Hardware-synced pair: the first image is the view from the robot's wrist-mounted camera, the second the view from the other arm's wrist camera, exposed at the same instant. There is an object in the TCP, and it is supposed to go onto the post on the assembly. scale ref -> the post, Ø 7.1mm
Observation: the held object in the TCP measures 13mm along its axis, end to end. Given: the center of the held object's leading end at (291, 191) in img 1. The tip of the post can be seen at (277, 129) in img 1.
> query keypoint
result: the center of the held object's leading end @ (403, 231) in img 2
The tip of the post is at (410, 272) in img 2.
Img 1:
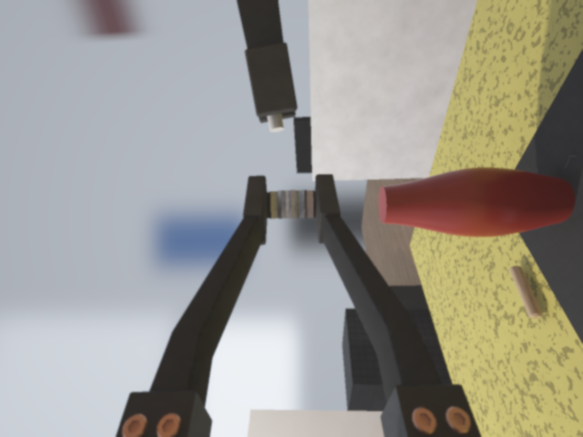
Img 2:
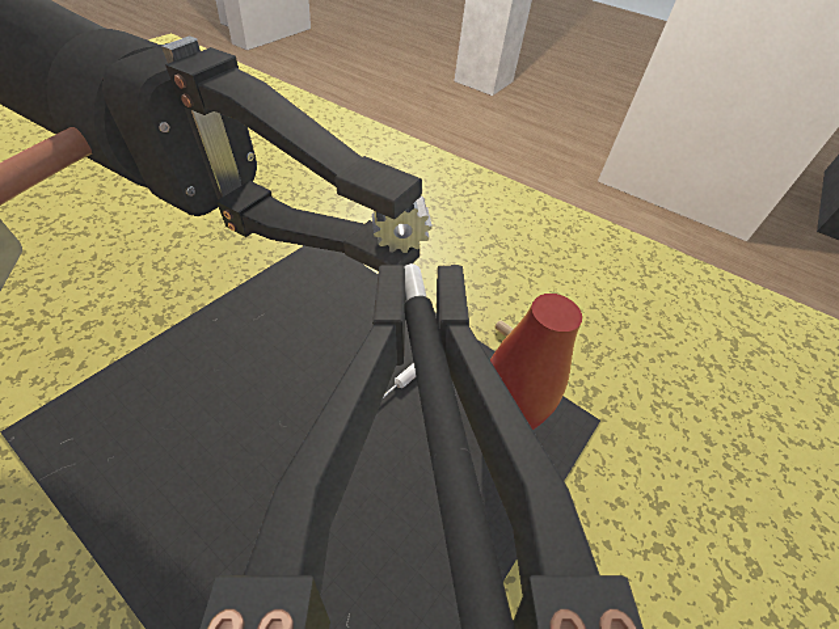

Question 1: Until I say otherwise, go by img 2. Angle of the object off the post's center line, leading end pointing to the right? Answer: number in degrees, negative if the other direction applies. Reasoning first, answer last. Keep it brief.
Leading end at (403, 231)
10 mm back along its center line: (400, 216)
If it were straight, that would be at (400, 219)
The difference has a component of 0.7 px to the right
At about 2.33 px/mm, that's 0.7 / 2.33 = 0.3 mm
Its rear end leans asin(0.3 / 10) = 2° that way, so its leading end points to the left
=> -2
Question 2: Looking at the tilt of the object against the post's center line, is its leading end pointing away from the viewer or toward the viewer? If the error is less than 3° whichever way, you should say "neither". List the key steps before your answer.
Leading end at (403, 231)
10 mm back along its center line: (400, 216)
If it were straight, that would be at (400, 219)
The difference has a component of 3.1 px toward the viewer
At about 2.08 px/mm, that's 3.1 / 2.08 = 1.5 mm
Its rear end leans asin(1.5 / 10) = 9° that way, so its leading end points away from the viewer
=> away
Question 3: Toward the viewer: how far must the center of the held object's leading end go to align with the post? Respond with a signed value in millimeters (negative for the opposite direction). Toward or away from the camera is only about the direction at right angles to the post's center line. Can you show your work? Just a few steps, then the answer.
Img 2: leading end at (403, 231), post at (410, 272)
Img 1: leading end at (291, 191), post at (277, 129)
Let g be the gap along the axis, d the offset away from img 2's camera, and s the offset to the right in img 2
s ≈ 0.5 mm
In img 2 it looks 17.2 mm out along the axis: 0.59 g - 0.81 d = 17.2
In img 1 it looks 30.4 mm out along the axis: 0.97 g + 0.04 d + 0.25 s = 30.4
Solving: g = 31.2 mm, d = 1.5 mm
=> 1.5
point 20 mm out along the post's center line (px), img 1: (284, 169)
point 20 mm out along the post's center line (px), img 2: (404, 242)
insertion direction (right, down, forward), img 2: [0.14, 0.65, -0.75]
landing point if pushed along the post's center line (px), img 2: (412, 275)
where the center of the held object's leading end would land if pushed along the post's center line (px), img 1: (279, 129)
